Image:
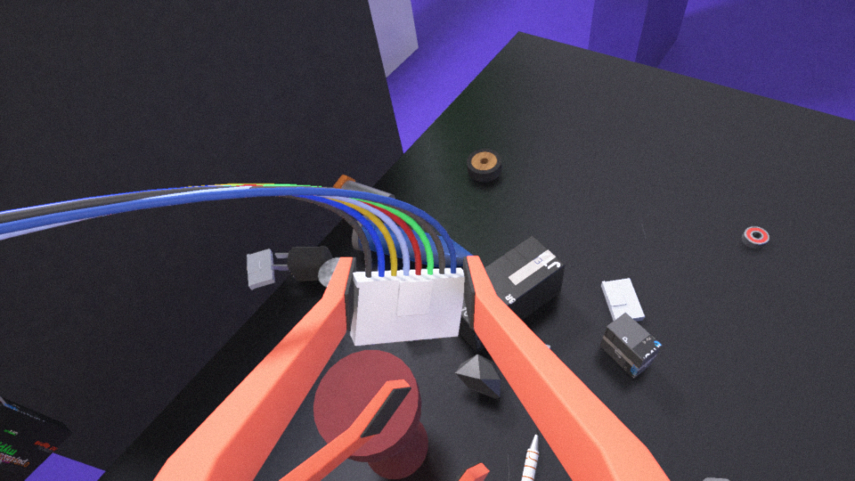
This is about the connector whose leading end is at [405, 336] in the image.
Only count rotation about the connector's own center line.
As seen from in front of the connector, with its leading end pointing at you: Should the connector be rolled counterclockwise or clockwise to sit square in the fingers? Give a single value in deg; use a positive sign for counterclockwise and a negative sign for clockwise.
18.4
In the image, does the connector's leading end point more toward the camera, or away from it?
away
